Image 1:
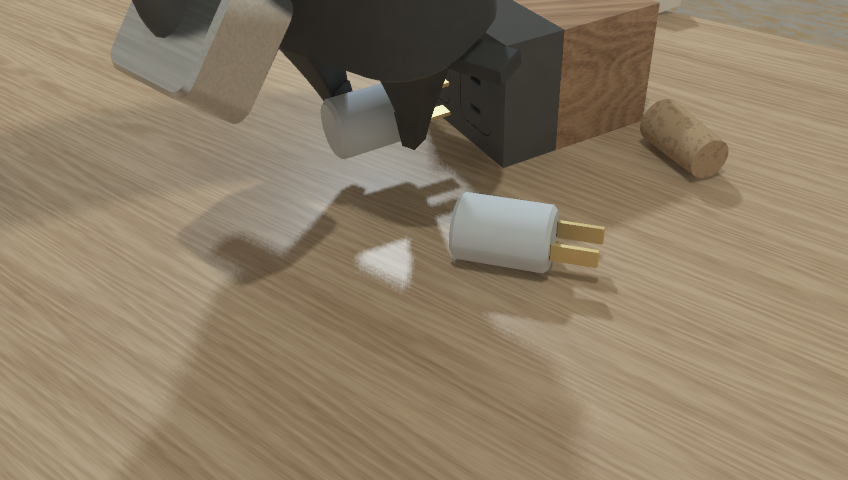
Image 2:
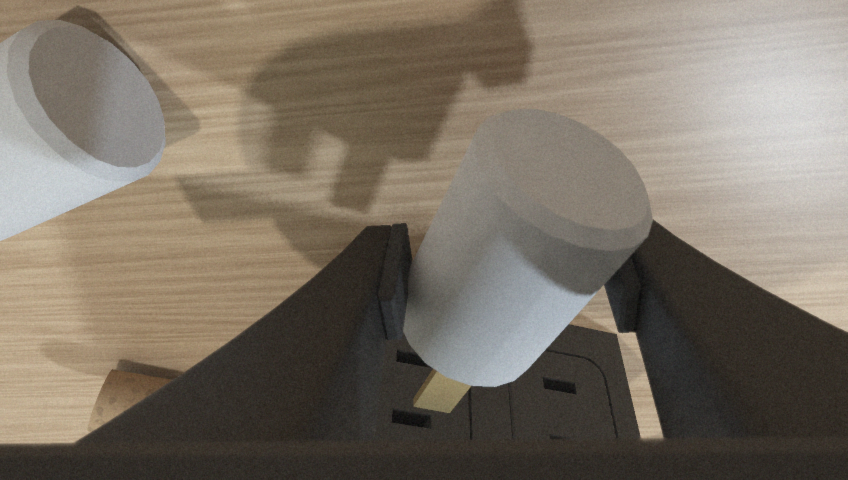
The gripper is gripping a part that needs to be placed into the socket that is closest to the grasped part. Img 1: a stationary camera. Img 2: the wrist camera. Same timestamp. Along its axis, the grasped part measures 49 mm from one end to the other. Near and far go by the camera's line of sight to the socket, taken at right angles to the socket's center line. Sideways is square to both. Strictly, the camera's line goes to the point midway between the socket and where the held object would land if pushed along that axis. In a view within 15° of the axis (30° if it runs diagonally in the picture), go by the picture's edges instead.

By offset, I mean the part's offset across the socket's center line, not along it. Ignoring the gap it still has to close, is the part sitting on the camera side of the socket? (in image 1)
Yes
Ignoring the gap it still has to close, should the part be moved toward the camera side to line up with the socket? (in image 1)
No
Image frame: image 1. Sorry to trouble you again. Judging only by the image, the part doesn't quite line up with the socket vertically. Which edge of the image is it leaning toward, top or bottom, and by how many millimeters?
Top, 3.1 mm
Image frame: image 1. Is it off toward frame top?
Yes
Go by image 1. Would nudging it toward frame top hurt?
Yes
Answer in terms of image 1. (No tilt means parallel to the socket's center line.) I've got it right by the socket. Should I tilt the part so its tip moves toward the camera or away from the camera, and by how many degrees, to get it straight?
Tip away from the camera, 2°
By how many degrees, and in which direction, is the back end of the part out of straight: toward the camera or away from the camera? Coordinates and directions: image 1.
2°, away from the camera
